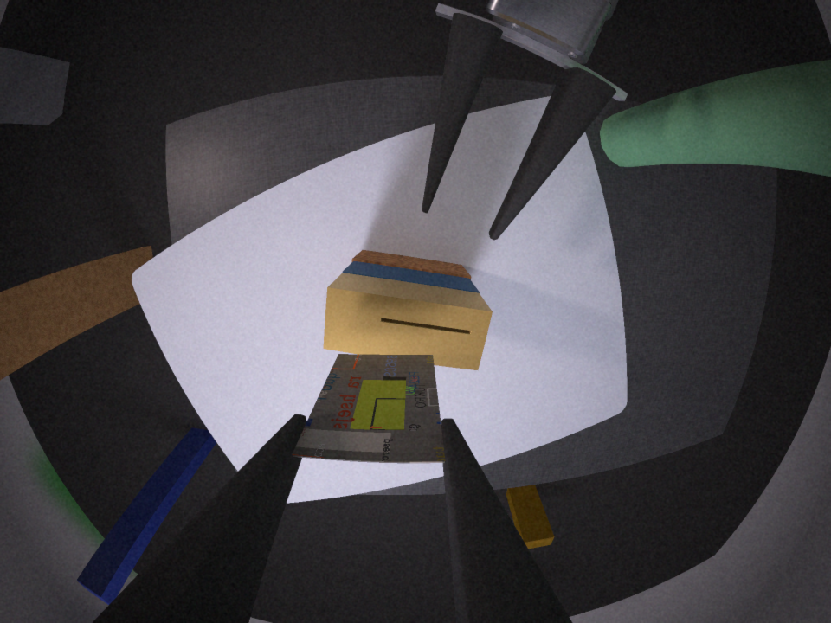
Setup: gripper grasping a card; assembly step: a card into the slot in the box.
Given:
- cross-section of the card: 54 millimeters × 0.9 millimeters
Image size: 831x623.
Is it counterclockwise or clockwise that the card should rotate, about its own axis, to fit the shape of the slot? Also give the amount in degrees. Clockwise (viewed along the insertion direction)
8.8° clockwise

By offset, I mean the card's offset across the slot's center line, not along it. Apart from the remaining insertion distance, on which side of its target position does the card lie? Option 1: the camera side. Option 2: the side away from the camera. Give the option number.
2

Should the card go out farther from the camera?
No
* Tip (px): (385, 355)
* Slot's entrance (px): (426, 326)
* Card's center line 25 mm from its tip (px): (381, 376)
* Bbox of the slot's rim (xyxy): [381, 318, 470, 334]
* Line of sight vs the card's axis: 26.1°
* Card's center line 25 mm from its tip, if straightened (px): (381, 376)
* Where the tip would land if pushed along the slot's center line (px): (387, 342)
